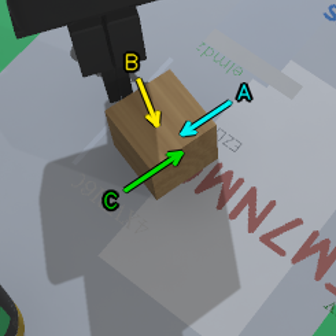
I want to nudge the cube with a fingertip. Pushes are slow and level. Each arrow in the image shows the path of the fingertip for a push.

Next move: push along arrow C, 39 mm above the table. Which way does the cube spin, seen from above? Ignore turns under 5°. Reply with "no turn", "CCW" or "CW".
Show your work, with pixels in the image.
The push goes from (125, 190) to (180, 153).
In the image, it goes mostly right.
The center of mass is at (163, 135). Projected to the push's height, it's at (161, 122).
The push's line passes below the center of mass.
Pushing right, below the center of mass, turns it counterclockwise.
Answer: CCW
